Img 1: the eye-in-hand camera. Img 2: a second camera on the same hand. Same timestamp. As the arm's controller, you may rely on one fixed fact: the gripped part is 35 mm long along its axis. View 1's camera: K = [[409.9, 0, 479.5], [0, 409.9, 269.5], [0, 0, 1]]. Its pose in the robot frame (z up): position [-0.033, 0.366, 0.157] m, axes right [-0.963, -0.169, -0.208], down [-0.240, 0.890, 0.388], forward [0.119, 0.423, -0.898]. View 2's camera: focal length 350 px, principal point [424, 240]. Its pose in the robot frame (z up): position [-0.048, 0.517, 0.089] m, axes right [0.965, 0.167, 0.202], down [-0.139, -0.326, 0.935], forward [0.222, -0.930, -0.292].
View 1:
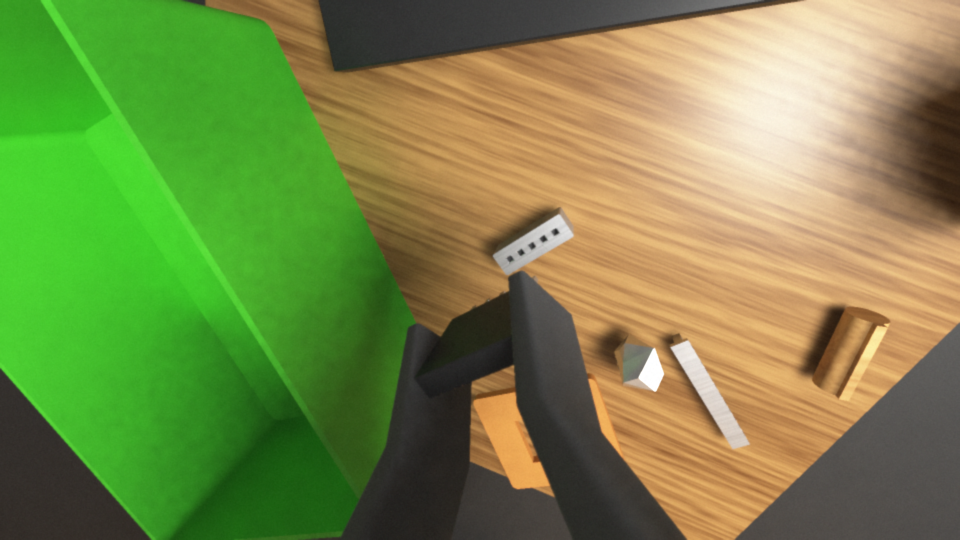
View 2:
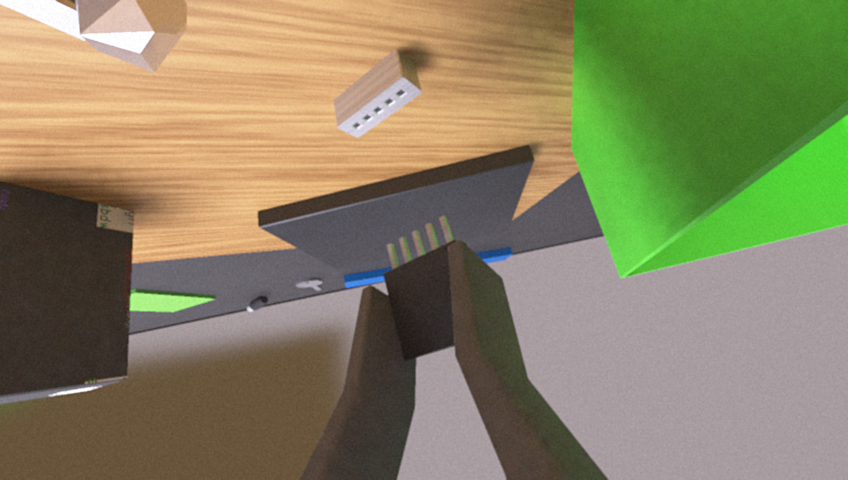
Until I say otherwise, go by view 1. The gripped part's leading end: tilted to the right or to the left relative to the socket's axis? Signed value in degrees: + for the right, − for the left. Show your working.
Leading end at [503, 293]
30 mm back along its center line: [473, 357]
If it were straight, that would be at [482, 355]
The difference has a component of 7.9 px to the left
At about 4.62 px/mm, that's 7.9 / 4.62 = 1.7 mm
Its back end leans asin(1.7 / 30) = 3° that way, so its leading end points to the right
Answer: 3
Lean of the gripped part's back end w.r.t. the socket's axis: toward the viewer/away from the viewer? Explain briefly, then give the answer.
If it were straight, the gripped part would be seen about 28° from end-on
It's seen about 31° from end-on
Its back end leans 31 - 28 = 3° away from the viewer, so its leading end points toward the viewer
Answer: Away
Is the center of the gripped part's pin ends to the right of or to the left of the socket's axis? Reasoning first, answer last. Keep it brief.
Leading end at [503, 293], socket at [531, 246]
Gap along the axis ≈ 43.8 mm
Pushed straight in, it lands at [522, 242]
Its miss has a component of 10.5 px to the left
Scale that way ≈ 2.66 px/mm
Offset = 10.5 / 2.66 = 3.9 mm
Answer: Left
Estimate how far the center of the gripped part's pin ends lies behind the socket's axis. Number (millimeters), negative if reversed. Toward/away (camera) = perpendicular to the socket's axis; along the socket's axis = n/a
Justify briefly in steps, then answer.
View 1: leading end at [503, 293], socket at [531, 246]
View 2: leading end at [415, 231], socket at [378, 110]
Let g be the gap along the axis, d the offset away from view 1's camera, and s the offset to the right in view 1
s ≈ -3.9 mm
In view 1 it looks 15.0 mm out along the axis: 0.35 g + 0.94 d + 0.03 s = 15.0
In view 2 it looks 35.1 mm out along the axis: 0.79 g - 0.6 d - 0.15 s = 35.1
Solving: g = 43.6 mm, d = -0.1 mm
Answer: -0.1
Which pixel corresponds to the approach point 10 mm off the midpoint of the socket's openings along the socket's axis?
[529, 255]
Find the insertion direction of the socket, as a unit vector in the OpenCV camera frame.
[0.21, -0.39, 0.90]
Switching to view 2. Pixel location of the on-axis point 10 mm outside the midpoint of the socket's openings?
[383, 136]
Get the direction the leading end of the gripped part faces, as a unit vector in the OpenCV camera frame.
[-0.27, -0.91, 0.31]
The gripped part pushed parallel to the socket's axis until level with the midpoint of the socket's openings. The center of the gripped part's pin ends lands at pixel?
[389, 110]
